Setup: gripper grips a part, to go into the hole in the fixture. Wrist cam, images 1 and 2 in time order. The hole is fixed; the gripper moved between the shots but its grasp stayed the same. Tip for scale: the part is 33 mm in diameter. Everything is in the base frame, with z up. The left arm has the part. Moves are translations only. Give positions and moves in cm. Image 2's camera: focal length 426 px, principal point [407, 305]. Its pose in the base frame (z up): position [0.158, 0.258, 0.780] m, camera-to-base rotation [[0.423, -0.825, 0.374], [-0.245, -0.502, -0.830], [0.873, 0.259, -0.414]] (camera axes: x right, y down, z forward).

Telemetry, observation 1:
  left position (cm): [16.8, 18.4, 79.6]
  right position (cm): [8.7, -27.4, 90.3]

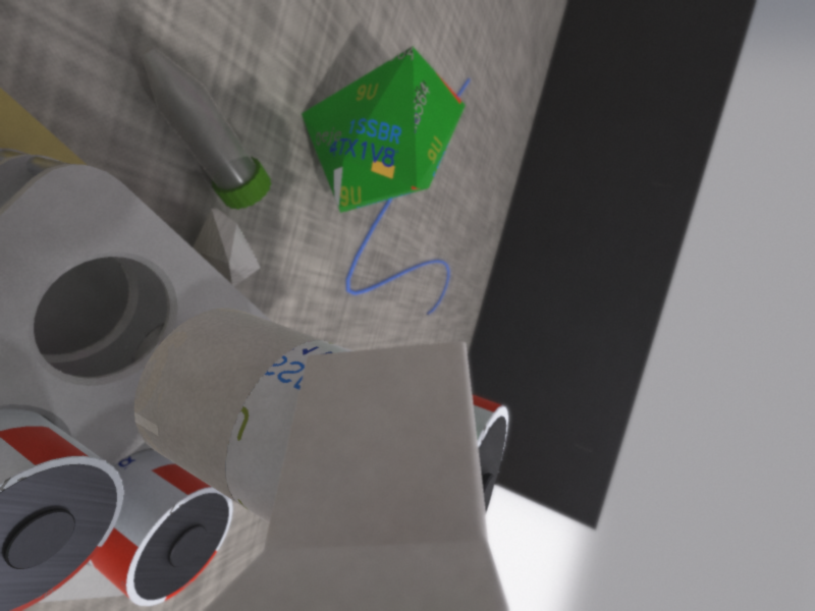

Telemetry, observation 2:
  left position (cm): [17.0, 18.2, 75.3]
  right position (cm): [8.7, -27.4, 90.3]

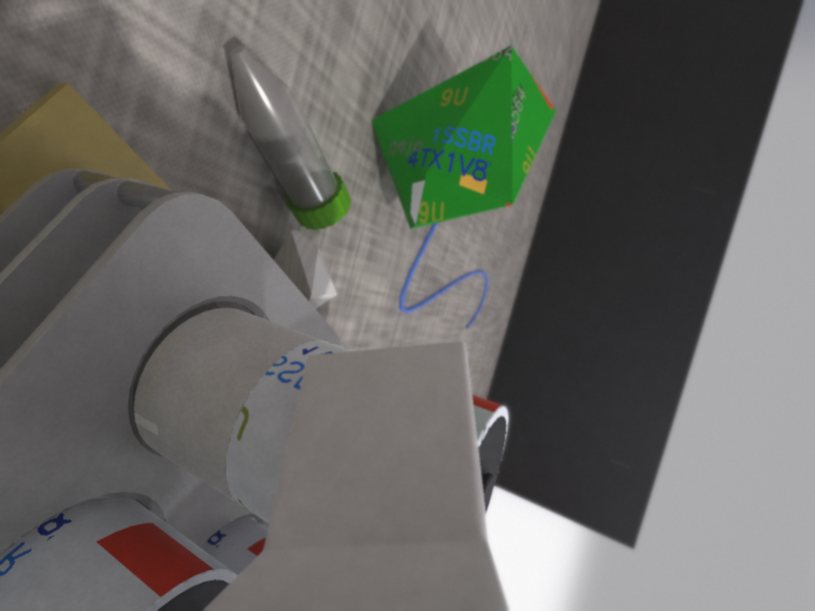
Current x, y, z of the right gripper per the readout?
[8.7, -27.4, 90.3]

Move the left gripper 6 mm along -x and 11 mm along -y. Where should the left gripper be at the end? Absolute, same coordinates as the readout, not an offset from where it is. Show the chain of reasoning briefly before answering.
Now at [17.0, 18.2, 75.3]
Move by [-0.6, -1.1, 0.0]
x: 17.0 - 0.6 = 16.4
y: 18.2 - 1.1 = 17.1
z: 75.3 + 0.0 = 75.3
Answer: [16.4, 17.1, 75.3]

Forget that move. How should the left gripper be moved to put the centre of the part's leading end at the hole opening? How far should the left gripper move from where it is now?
[0.1, -0.1, 0.0]
